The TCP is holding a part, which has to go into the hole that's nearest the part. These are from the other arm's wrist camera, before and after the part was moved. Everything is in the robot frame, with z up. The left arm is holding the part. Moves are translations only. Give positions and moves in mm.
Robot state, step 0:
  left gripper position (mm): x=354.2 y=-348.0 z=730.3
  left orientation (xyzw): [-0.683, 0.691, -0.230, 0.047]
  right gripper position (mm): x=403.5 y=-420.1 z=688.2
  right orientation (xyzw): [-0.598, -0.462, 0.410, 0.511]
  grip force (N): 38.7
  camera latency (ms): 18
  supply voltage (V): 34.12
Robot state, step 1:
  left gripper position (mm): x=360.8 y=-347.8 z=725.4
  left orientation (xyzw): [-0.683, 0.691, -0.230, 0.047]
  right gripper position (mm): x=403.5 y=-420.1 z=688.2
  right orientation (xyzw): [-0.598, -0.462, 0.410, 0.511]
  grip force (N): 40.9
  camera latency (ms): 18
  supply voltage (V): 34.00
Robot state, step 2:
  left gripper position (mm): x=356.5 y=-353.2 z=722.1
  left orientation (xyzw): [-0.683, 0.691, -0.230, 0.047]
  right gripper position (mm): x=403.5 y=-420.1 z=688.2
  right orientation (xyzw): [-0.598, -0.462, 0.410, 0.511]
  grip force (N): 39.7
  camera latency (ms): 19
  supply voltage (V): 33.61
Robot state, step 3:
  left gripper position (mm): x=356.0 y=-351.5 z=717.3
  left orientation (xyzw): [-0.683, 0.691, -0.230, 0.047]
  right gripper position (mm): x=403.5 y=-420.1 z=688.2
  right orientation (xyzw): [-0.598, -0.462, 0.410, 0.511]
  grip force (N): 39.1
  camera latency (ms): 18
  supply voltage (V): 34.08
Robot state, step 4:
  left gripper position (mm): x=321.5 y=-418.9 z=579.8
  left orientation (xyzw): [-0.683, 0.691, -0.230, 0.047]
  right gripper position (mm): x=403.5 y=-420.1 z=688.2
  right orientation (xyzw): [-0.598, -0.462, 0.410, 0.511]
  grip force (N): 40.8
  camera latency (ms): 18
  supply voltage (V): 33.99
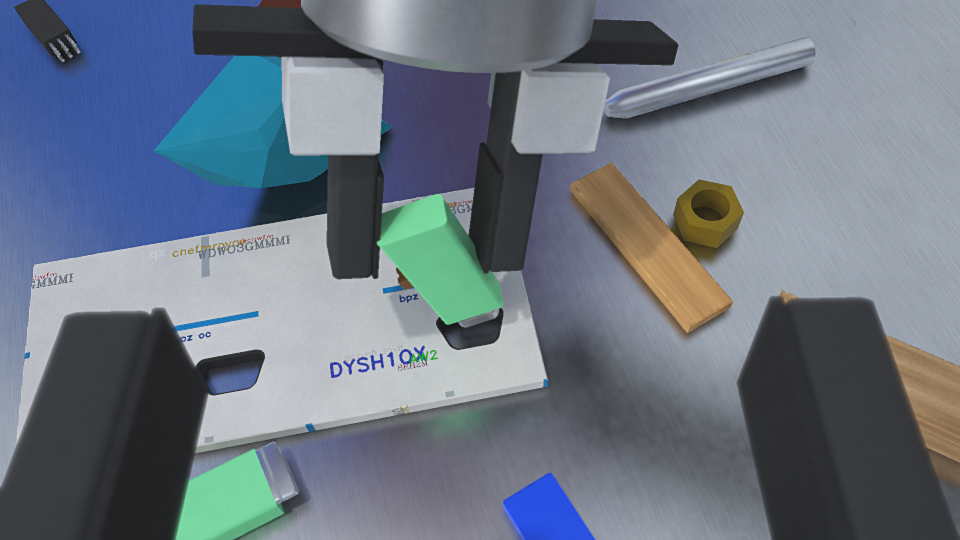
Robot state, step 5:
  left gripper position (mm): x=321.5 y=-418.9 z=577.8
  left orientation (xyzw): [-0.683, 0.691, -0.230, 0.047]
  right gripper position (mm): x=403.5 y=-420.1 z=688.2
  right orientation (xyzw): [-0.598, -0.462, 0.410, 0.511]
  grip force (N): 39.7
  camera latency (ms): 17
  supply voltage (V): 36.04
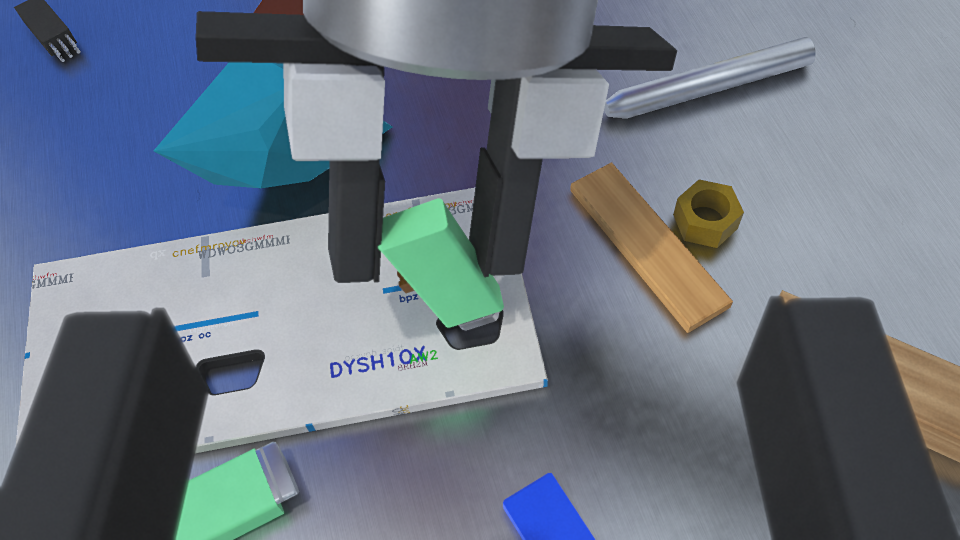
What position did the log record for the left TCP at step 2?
x=356.5 y=-353.2 z=722.1

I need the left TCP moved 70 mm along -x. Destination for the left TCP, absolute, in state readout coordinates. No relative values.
x=251.5 y=-418.9 z=577.8
